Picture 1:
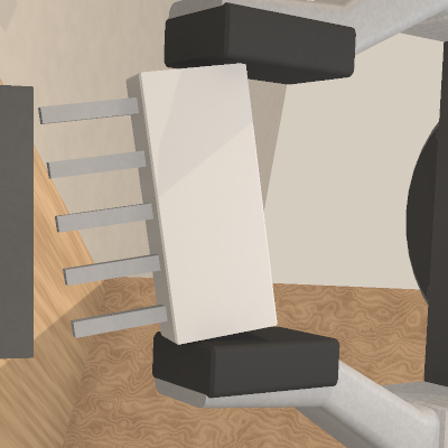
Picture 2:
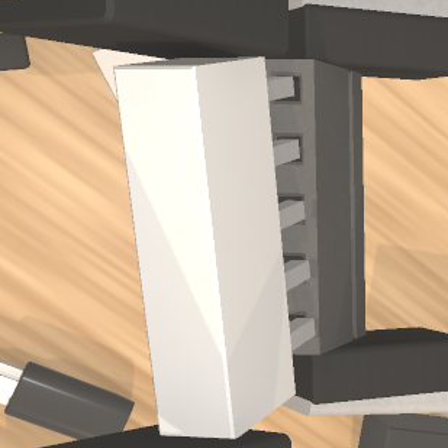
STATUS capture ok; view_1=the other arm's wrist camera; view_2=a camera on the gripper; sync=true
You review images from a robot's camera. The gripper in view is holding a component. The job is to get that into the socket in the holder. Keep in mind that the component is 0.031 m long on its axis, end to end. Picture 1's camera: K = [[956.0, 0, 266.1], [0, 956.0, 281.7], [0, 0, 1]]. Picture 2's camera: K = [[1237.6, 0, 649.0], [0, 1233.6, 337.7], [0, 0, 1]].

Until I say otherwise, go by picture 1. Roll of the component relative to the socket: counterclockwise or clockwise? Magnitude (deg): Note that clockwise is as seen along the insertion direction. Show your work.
Across its leading end, its midline runs from [39, 107] to [74, 336]
Matched to the socket, that would run from [39, 107] to [74, 337]
So it's rolled about 0°
So: 0°

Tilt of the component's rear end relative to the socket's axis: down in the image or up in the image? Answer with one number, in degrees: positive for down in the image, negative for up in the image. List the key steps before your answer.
Leading end at [57, 224]
30 mm back along its center line: [245, 197]
If it were straight, that would be at [251, 226]
The difference has a component of 29.7 px up in the image
At about 6.33 px/mm, that's 29.7 / 6.33 = 4.7 mm
Its rear end leans asin(4.7 / 30) = 9° that way, so its leading end points down in the image
So: -9

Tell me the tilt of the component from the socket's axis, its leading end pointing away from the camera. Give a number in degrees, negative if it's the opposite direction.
-5

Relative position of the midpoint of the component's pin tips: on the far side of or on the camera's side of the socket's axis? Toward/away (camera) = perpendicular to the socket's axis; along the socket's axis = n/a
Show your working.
Picture 1: leading end at [57, 224], socket at [32, 223]
Picture 2: leading end at [295, 209], socket at [289, 209]
Let g be the gap along the axis, d the offset away from picture 1's camera, and s the offset downward in picture 1
s ≈ 0.1 mm
In picture 1 it looks 3.6 mm out along the axis: 1.0 g - 0.04 d = 3.6
In picture 2 it looks -0.8 mm out along the axis: 0.33 g + 0.94 d - 0.11 s = -0.8
Solving: g = 3.5 mm, d = -2.1 mm
So: Camera's side

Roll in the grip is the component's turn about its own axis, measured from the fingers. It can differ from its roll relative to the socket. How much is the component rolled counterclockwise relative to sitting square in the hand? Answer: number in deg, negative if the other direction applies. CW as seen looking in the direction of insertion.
0
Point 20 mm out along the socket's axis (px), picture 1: [164, 224]
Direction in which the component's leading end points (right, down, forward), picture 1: [-0.92, 0.16, -0.34]
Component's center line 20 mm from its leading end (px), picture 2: [224, 239]
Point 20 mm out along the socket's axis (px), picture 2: [230, 212]
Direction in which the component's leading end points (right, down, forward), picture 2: [0.14, -0.28, 0.95]
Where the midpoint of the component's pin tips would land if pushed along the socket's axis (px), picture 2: [304, 208]
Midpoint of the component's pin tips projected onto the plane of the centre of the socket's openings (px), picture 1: [33, 223]

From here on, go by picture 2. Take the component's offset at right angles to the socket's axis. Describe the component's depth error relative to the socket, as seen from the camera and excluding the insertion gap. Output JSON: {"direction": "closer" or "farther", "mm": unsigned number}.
{"direction": "closer", "mm": 2.1}

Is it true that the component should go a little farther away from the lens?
Yes
